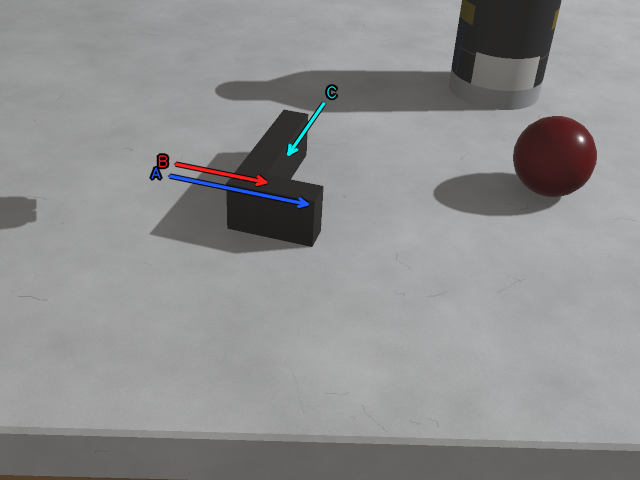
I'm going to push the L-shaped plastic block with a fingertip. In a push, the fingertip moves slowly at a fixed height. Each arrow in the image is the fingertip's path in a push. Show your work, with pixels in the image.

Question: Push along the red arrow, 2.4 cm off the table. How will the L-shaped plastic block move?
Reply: Center of mass: [274, 178]
Path: [176, 164] to [265, 182]
Looking along the push, its line passes 2.0 cm right of the center of mass.
Pushing on the right turns it counterclockwise.
Answer: It slides, and turns counterclockwise by about 30° (seen from above).
